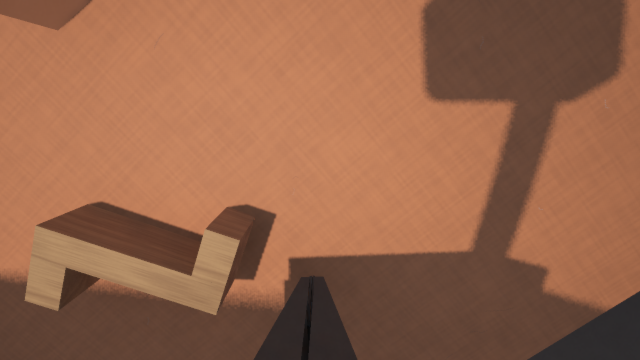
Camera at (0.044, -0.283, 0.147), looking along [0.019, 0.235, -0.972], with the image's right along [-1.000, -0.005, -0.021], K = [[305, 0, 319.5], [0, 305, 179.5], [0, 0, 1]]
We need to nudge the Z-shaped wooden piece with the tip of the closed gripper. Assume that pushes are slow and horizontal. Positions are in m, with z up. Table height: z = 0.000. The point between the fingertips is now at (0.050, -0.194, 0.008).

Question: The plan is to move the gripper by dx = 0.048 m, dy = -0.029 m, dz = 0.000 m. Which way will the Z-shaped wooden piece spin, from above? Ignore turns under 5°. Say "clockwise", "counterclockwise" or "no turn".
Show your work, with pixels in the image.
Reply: The push goes from (313, 285) to (216, 231).
In the image, it goes mostly left.
The center of mass is at (147, 255). Projected to the push's height, it's at (155, 249).
The push's line passes above the center of mass.
Pushing left, above the center of mass, turns it counterclockwise.
Answer: counterclockwise

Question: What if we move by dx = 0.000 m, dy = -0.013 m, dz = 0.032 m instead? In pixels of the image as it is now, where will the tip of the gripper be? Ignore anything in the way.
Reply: (310, 301)

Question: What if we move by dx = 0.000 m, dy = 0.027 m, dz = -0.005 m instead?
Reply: (313, 324)

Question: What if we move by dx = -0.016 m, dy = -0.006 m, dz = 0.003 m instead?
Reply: (344, 279)

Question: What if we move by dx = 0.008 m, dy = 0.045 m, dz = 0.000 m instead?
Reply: (298, 358)
